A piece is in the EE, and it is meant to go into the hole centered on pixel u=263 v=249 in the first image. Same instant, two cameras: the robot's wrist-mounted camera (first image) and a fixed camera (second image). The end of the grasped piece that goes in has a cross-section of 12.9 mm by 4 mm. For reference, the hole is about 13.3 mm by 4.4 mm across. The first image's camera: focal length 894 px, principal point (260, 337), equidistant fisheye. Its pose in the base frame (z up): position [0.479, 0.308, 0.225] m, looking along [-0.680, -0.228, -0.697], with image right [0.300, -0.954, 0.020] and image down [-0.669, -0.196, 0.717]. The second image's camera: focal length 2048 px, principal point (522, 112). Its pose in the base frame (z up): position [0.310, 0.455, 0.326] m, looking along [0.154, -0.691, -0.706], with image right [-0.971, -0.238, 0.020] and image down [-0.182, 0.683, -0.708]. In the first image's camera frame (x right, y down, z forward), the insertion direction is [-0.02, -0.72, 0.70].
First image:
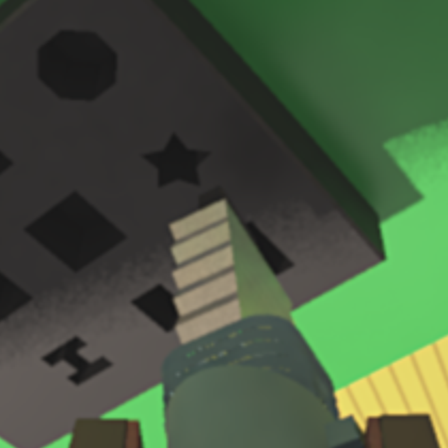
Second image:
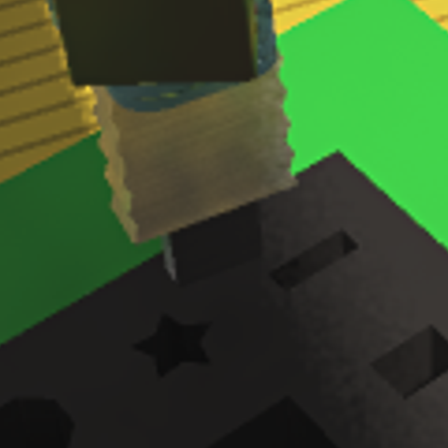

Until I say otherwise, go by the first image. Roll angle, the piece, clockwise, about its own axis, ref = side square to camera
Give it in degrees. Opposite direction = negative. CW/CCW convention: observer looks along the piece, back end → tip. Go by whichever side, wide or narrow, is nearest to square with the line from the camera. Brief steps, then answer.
Across its tip, its midline runs from (216, 221) to (237, 211)
Square to the camera, that would run from (215, 218) to (238, 215)
So it's rolled about 21° anticlockwise
So: -21

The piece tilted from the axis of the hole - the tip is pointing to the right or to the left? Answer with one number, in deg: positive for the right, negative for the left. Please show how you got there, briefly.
Tip at (227, 216)
30 mm back along its center line: (244, 344)
If it were straight, that would be at (225, 350)
The difference has a component of 19.3 px to the right
At about 7.23 px/mm, that's 19.3 / 7.23 = 2.7 mm
Its back end leans asin(2.7 / 30) = 5° that way, so its tip points to the left
So: -5

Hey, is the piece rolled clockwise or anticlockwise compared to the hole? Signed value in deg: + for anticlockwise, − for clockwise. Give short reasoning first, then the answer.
Across its tip, its midline runs from (216, 221) to (237, 211)
Matched to the hole, that would run from (218, 223) to (236, 210)
So it's rolled about 11° clockwise
So: -11

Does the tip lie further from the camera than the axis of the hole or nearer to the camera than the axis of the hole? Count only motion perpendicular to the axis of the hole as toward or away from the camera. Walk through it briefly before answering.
The first image: tip at (227, 216), hole at (263, 249)
The second image: tip at (216, 263), hole at (313, 260)
Let g be the gap along the axis, d the offset away from the first image's camera, and s the offset to the right in the first image
s ≈ -6.2 mm
In the first image it looks -5.5 mm out along the axis: 0.65 g + 0.76 d + 0.02 s = -5.5
In the second image it looks -13.4 mm across the axis (right is positive): 1.0 d + 0.07 s = -13.4
Solving: g = 6.9 mm, d = -13.0 mm
So: Nearer

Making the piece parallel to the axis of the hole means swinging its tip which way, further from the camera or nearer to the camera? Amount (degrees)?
Nearer, 2°
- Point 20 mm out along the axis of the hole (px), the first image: (266, 328)
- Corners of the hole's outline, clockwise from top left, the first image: (231, 232), (250, 220), (295, 265), (276, 276)
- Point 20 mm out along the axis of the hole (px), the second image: (306, 164)
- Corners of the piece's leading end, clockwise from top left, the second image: (169, 271), (251, 240), (262, 256), (180, 288)
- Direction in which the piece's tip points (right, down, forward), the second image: [0.02, 0.77, 0.64]
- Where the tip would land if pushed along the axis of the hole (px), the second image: (220, 296)
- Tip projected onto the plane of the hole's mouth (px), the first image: (227, 190)

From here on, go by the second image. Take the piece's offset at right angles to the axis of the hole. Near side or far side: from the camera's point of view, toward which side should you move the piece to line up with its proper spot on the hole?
Far side

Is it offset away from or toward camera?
Toward
